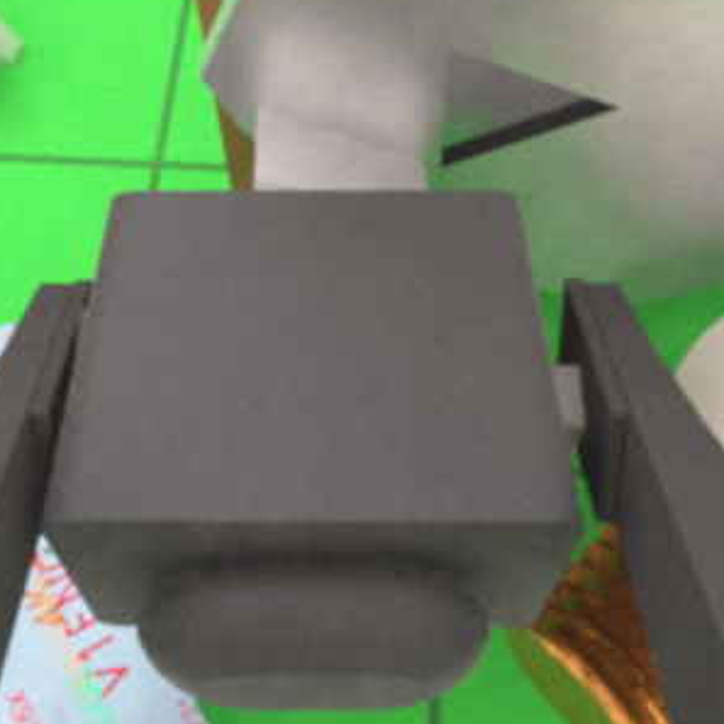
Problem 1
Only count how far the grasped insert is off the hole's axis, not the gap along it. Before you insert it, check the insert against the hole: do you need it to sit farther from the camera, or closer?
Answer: Closer
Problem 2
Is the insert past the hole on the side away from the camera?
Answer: Yes
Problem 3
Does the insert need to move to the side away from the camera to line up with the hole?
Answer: No
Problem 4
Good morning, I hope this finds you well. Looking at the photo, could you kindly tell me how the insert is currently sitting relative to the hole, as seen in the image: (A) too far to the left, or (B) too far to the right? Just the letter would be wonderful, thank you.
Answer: A
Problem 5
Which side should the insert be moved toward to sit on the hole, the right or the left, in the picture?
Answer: right
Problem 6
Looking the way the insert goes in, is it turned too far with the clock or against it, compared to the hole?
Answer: With it
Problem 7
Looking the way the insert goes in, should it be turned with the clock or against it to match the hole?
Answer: Against it
